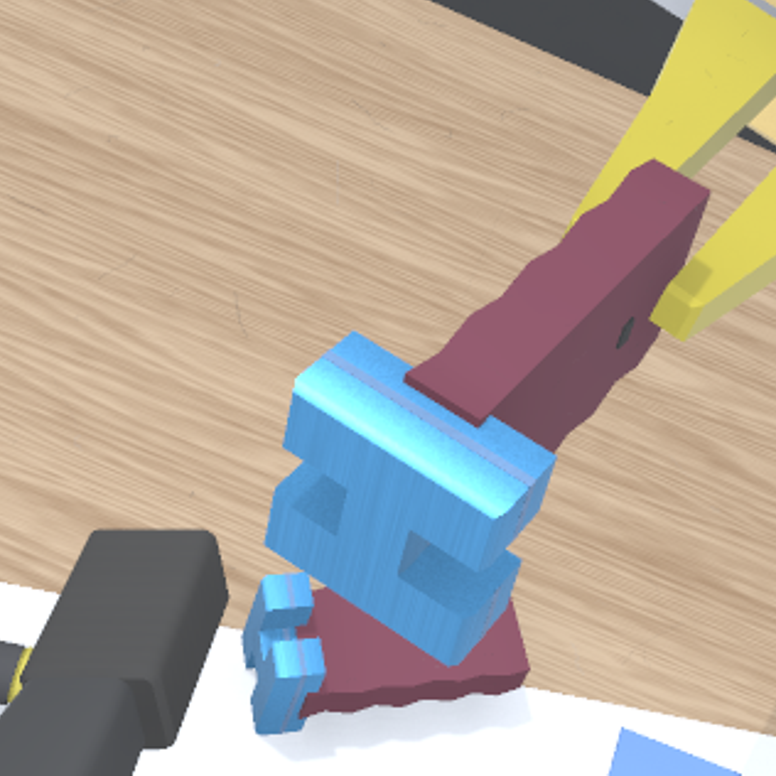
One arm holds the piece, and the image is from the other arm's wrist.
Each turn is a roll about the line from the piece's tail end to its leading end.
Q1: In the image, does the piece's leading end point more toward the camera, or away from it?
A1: toward
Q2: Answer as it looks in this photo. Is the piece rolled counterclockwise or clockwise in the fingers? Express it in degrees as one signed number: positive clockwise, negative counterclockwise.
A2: -6
